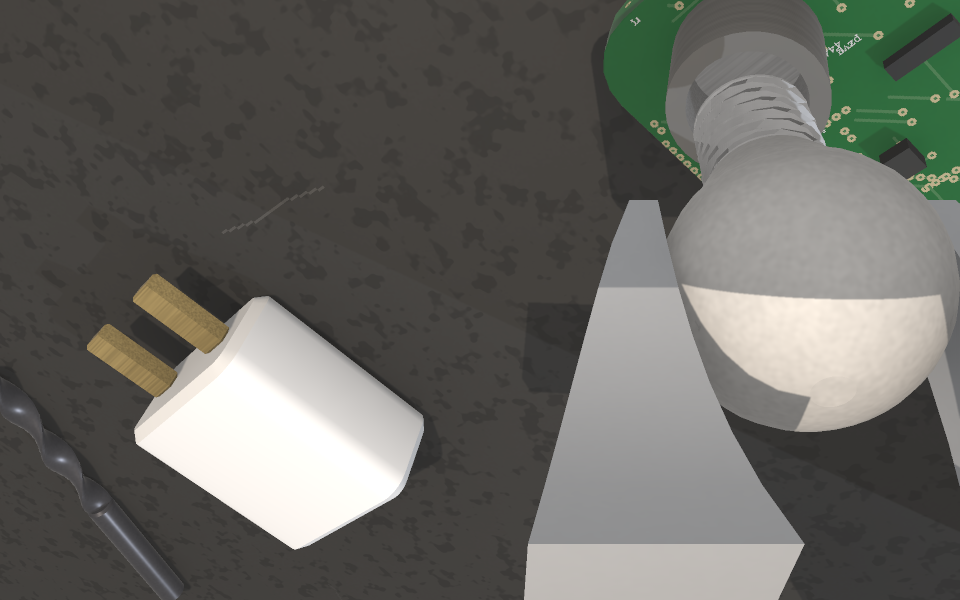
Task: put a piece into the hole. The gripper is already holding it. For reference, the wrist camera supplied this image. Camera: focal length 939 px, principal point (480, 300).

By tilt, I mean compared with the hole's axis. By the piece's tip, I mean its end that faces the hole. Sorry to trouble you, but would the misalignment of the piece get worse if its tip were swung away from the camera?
No
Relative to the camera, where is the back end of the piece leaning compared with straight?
Away from the camera
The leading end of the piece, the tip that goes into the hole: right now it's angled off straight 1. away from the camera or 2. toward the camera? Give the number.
2
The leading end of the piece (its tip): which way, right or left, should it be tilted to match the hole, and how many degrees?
Right, 9°
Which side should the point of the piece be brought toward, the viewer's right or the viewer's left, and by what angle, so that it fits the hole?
The viewer's right, 9°
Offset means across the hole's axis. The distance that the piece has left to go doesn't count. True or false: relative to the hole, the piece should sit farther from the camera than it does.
True
